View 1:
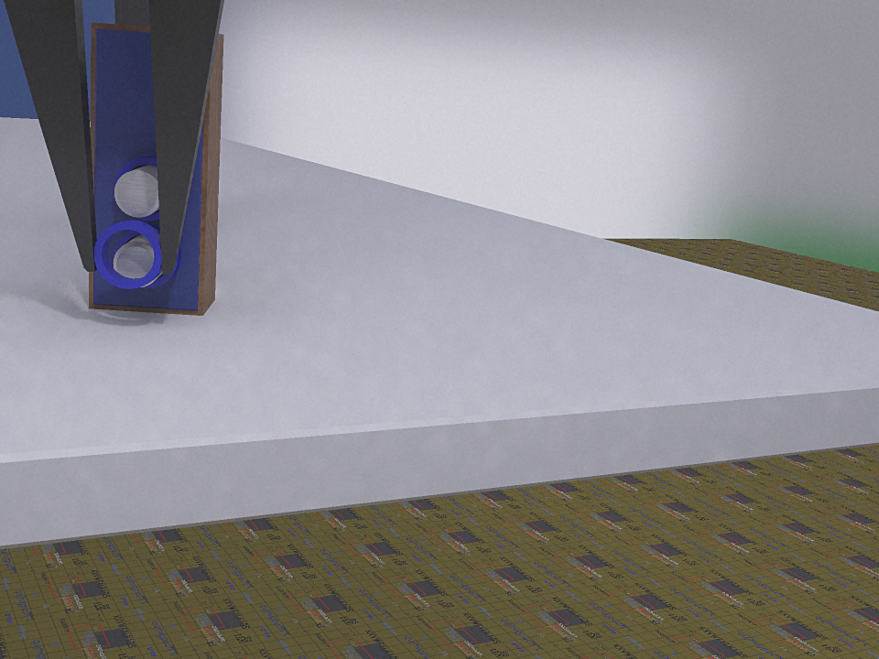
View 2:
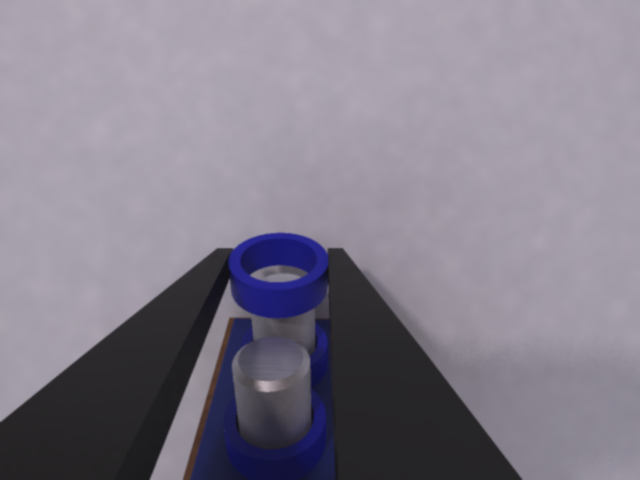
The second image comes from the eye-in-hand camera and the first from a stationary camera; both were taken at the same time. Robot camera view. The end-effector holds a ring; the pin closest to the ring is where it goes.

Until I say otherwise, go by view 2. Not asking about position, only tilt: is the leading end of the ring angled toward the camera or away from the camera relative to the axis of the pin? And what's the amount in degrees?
Away, 3.0°

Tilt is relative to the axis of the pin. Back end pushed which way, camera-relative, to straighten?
Away from the camera.

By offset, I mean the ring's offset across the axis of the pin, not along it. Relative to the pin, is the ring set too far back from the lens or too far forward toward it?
Too far forward toward the lens, 6 mm.

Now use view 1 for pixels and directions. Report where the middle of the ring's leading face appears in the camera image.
[133, 253]

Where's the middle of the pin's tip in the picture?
[135, 265]

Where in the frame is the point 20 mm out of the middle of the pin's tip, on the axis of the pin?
[125, 273]

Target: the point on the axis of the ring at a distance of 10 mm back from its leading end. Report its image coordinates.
[127, 255]

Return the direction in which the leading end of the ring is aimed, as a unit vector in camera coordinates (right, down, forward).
[-0.02, -0.17, 0.99]

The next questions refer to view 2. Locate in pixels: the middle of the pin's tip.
[281, 288]

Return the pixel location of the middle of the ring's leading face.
[279, 287]

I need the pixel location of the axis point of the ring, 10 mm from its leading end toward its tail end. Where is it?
[278, 259]

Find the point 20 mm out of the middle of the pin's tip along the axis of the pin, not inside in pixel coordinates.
[279, 231]

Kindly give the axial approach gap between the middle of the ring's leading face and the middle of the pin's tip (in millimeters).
5 mm

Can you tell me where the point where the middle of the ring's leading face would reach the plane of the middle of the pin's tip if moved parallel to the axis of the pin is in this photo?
[280, 300]

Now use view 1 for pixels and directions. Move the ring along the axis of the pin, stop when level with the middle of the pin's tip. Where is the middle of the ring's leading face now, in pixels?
[136, 251]

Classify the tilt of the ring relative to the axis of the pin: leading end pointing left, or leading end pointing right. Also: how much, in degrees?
Right, 1.4°
